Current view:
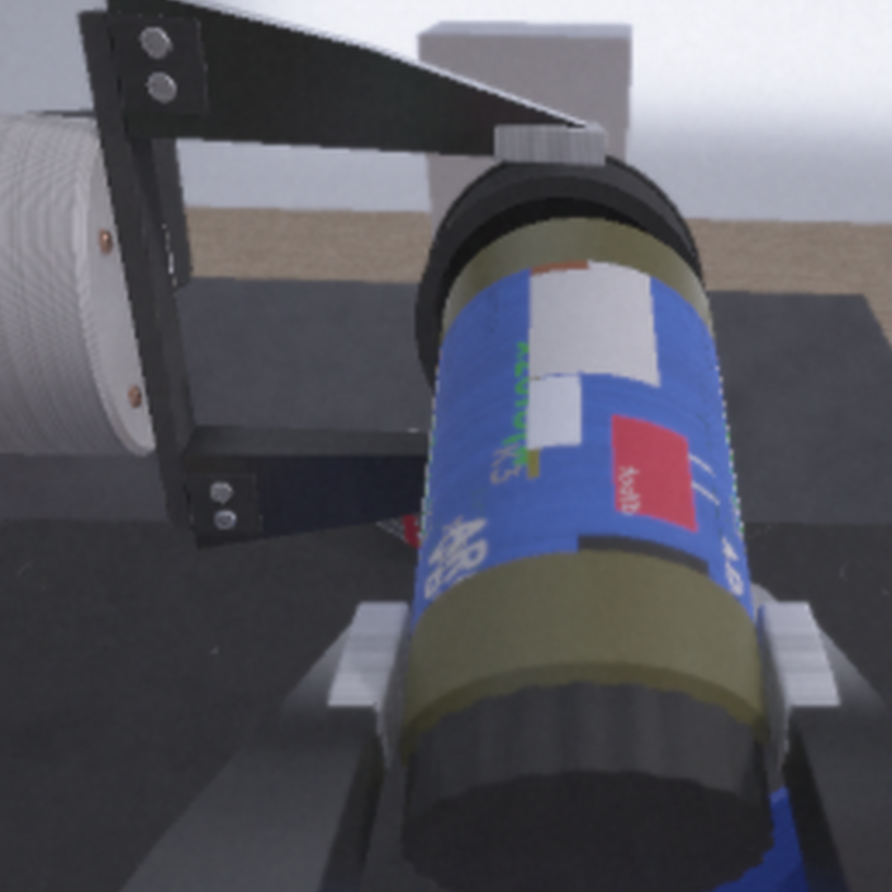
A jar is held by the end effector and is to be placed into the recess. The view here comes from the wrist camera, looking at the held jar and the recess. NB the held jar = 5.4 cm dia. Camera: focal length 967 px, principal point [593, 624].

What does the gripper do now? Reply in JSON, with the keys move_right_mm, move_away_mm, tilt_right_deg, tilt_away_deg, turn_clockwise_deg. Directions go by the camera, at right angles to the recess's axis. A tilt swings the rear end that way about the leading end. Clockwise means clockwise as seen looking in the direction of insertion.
{"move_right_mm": -3.2, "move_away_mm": 11.6, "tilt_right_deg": -2, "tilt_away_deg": -21, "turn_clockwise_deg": 0}
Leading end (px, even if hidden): [577, 333]
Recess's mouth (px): [562, 335]
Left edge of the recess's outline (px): [432, 329]
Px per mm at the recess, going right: 4.2
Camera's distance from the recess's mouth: 24.1 cm
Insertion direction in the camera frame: [-0.01, -0.57, 0.82]

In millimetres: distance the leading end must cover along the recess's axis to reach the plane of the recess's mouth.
Unclear at this size: probably 30 to 55 mm. A closer look would help.
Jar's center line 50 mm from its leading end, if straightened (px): [575, 432]
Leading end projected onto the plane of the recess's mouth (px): [578, 287]
